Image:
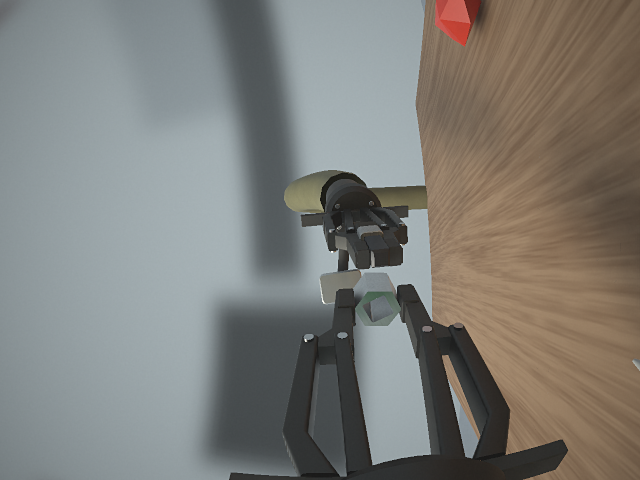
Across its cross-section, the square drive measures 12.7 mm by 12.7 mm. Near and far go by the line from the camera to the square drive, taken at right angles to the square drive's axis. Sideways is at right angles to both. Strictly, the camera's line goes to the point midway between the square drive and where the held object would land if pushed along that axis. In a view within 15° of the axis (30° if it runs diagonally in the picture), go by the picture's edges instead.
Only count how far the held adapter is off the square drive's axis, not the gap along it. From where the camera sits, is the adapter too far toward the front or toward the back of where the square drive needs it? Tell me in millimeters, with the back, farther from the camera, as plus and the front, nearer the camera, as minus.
+4.0 mm
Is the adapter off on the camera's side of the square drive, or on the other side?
the other side
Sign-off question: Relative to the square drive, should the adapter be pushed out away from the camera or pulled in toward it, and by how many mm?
In toward the camera, 4.0 mm
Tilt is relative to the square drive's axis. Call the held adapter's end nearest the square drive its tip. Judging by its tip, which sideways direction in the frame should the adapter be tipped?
Left
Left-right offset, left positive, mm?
12.0 mm
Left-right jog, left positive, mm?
-12.0 mm
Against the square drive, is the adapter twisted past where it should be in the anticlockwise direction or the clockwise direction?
anticlockwise
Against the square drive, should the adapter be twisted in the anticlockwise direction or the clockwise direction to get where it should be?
clockwise
